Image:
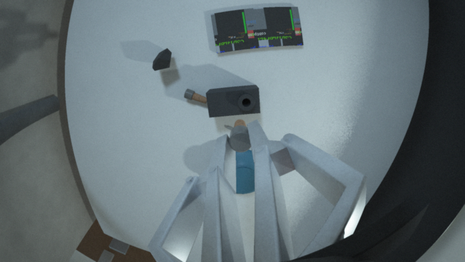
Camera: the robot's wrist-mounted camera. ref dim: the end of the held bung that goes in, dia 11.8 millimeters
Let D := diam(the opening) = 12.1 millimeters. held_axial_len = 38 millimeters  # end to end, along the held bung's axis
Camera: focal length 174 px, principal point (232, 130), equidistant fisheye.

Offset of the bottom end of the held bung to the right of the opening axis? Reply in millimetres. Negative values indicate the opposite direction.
-10.7

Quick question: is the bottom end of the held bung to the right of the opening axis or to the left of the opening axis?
left
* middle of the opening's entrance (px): (246, 102)
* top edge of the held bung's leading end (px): (240, 119)
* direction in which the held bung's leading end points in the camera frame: [0.02, -0.37, 0.93]
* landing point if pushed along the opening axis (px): (238, 102)
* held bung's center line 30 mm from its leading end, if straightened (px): (240, 138)
